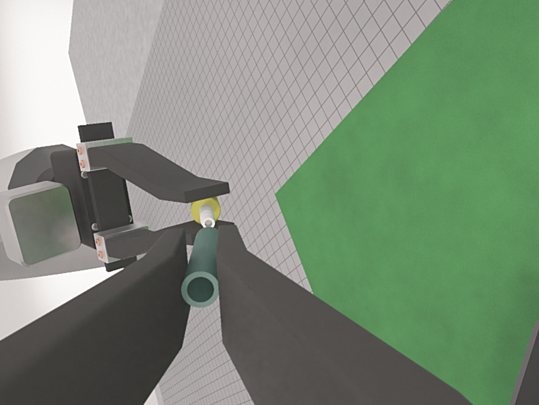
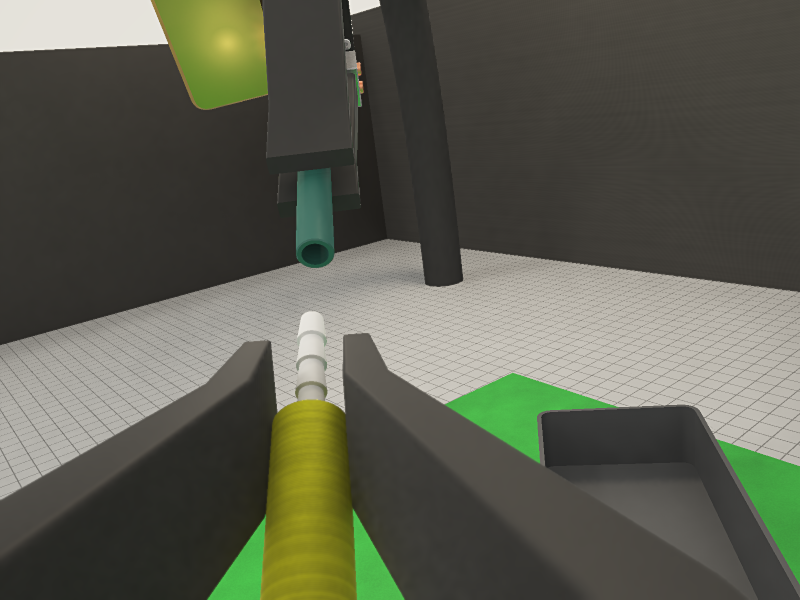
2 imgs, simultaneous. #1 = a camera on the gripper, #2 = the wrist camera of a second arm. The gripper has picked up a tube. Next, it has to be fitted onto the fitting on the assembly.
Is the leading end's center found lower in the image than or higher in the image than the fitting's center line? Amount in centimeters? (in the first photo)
0.1 cm lower
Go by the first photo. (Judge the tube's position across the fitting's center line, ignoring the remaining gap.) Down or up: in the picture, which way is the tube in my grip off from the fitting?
down
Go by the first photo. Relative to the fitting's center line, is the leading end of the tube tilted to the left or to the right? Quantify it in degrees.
5° right
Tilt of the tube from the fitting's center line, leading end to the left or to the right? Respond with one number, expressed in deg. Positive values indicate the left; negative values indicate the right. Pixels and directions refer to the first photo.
-5
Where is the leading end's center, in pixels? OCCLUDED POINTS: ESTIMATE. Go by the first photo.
[208, 239]
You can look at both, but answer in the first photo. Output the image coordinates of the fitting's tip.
[208, 223]
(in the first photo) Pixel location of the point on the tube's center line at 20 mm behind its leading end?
[206, 255]
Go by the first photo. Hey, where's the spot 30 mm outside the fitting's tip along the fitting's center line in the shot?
[212, 242]
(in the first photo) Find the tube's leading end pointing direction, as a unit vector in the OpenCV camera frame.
[-0.11, -0.16, 0.98]
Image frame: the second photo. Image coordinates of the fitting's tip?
[312, 319]
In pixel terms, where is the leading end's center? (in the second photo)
[315, 254]
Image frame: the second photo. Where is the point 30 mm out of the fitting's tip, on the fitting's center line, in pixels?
[313, 240]
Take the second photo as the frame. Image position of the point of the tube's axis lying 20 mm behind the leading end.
[314, 204]
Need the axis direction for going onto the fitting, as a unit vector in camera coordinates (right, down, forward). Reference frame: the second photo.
[0.11, 0.62, -0.78]
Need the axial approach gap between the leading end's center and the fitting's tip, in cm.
2.3
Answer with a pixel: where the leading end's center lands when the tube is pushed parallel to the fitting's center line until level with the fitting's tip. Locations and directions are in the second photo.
[314, 316]
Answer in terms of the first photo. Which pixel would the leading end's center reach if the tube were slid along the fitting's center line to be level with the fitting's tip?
[206, 225]
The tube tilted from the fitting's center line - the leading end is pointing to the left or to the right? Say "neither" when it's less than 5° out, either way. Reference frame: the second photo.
neither
